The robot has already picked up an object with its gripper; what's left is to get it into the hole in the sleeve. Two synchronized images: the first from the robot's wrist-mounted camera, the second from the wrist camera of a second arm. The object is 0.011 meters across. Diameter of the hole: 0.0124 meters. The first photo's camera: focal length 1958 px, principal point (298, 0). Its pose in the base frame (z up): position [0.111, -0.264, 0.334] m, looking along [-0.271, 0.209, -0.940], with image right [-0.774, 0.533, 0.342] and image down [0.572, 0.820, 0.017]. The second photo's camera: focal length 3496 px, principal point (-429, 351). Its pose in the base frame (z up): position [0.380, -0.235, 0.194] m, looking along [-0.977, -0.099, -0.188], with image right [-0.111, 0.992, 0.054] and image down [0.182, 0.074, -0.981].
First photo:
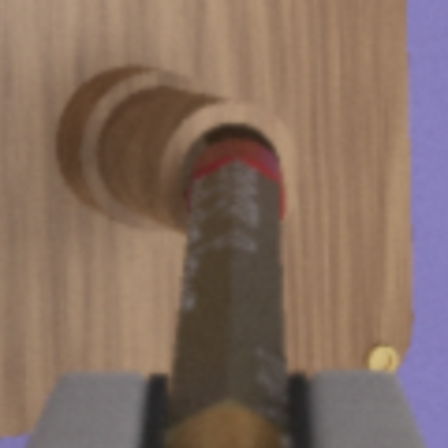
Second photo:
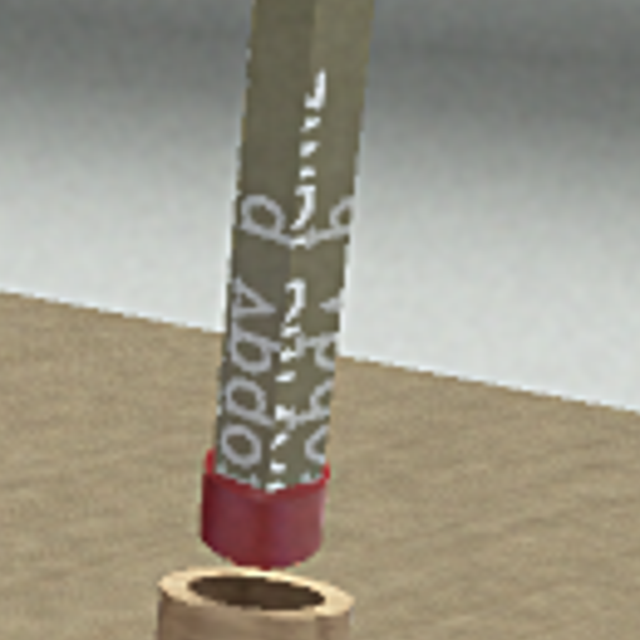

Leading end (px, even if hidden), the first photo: (236, 183)
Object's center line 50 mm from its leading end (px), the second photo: (308, 49)
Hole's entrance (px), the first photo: (231, 175)
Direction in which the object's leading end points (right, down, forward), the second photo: [0.02, 0.85, 0.53]
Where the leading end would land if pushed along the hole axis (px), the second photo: (254, 594)
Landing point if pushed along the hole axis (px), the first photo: (223, 178)
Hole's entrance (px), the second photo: (256, 592)
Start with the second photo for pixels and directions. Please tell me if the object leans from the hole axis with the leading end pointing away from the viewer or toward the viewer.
Away
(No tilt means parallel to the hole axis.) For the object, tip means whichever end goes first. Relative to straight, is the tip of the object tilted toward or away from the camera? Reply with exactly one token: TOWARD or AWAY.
AWAY
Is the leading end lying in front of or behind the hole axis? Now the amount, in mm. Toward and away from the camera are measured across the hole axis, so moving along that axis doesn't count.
In front, 1.1 mm
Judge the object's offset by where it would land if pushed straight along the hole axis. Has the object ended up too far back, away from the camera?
No
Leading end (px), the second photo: (259, 542)
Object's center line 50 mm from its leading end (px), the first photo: (231, 344)
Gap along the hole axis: 5.0 mm
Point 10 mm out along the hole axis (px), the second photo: (266, 486)
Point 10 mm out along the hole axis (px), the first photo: (259, 184)
